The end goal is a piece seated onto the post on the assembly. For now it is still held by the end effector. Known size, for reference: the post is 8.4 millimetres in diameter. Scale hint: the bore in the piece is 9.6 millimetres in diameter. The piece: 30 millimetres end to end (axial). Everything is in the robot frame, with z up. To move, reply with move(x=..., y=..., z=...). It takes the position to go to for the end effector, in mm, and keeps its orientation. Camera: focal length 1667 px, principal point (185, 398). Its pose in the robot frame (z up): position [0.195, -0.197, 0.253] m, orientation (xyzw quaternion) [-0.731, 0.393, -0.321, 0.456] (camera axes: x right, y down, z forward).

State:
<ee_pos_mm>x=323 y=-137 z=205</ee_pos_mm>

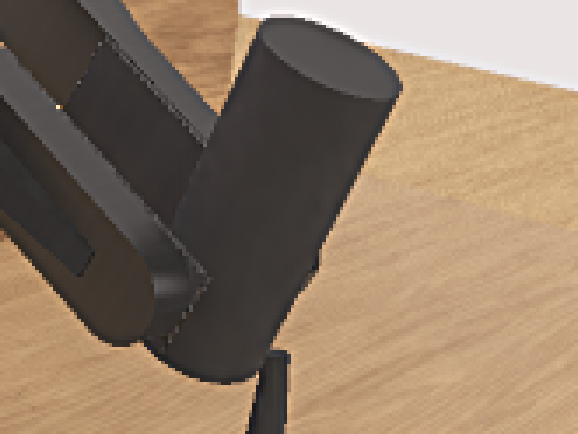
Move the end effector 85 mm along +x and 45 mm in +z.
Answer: move(x=408, y=-137, z=250)
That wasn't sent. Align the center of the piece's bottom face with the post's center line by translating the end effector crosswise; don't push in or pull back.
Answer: move(x=331, y=-142, z=205)
